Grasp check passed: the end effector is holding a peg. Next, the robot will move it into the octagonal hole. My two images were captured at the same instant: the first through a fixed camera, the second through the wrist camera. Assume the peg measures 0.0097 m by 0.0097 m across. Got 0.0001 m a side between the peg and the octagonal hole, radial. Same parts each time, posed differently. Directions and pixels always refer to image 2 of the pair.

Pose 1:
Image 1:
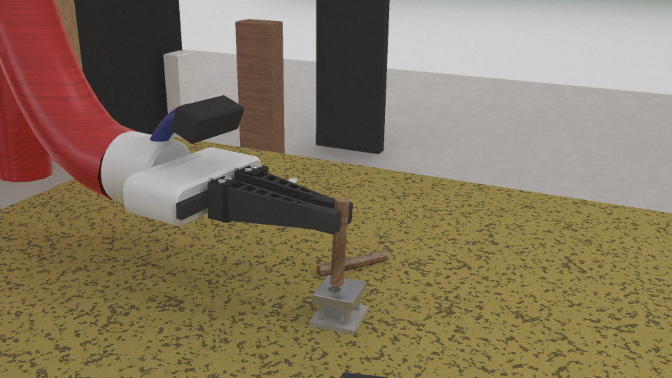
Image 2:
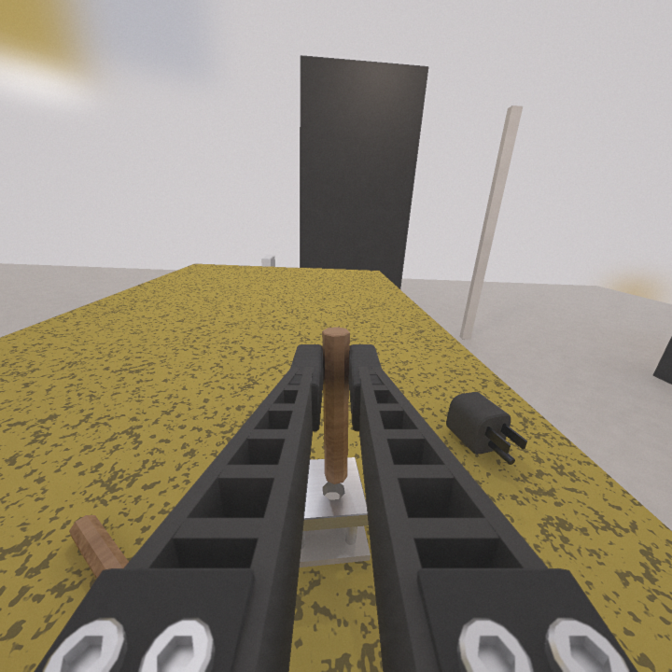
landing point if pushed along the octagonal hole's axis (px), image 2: (335, 485)

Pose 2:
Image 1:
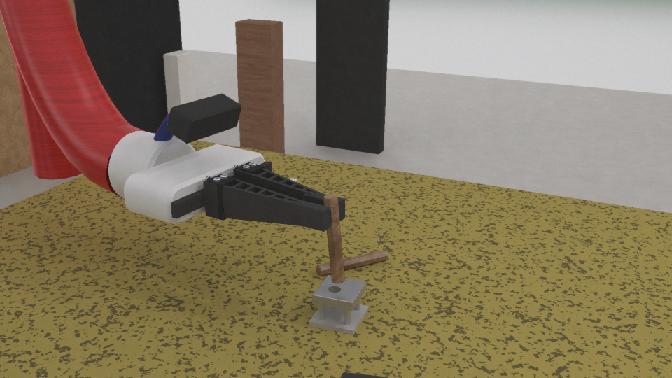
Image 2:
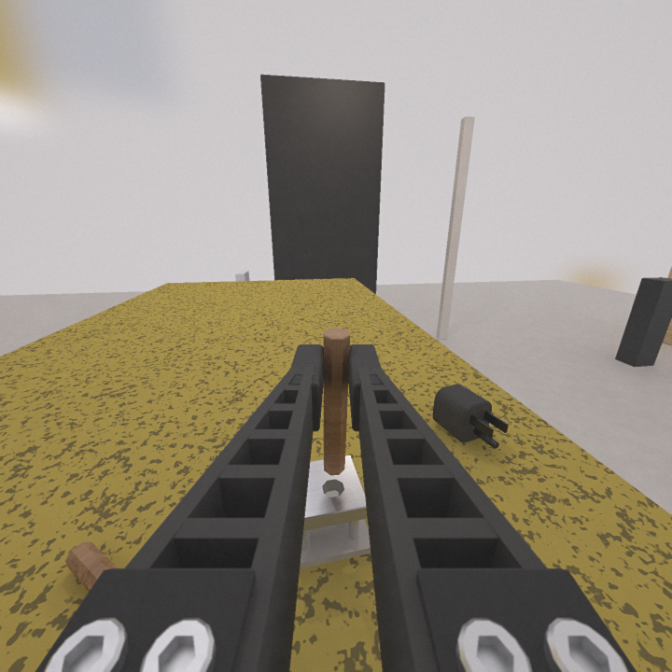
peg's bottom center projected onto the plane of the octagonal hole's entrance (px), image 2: (334, 481)

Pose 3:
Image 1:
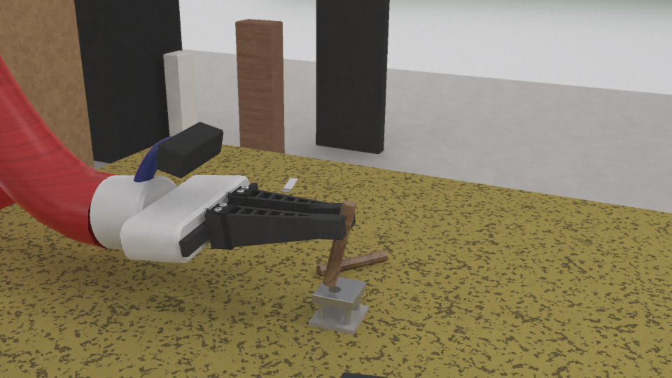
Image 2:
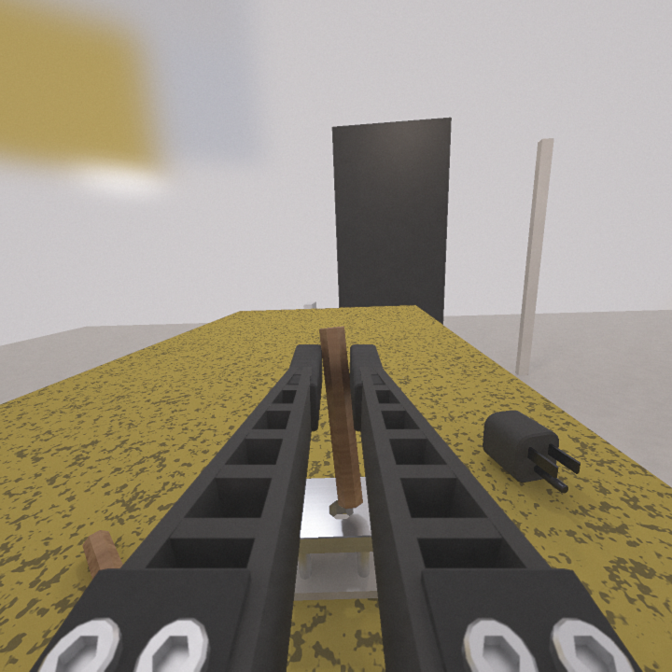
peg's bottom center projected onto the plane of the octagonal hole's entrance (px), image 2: (351, 514)

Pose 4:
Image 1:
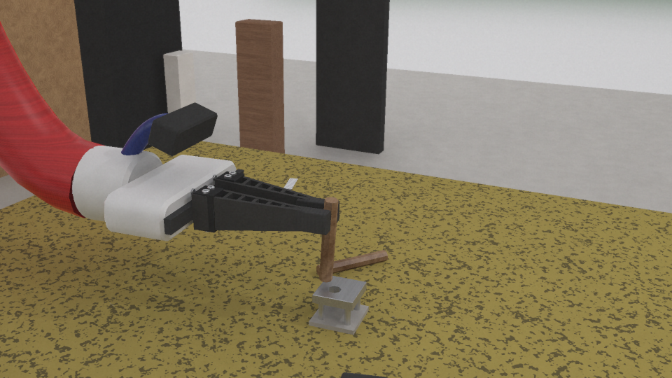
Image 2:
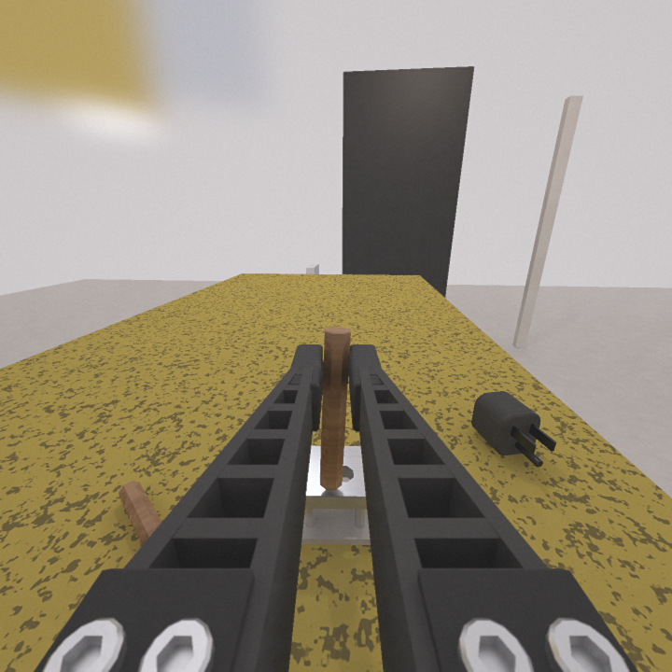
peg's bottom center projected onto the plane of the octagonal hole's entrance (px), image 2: (330, 489)
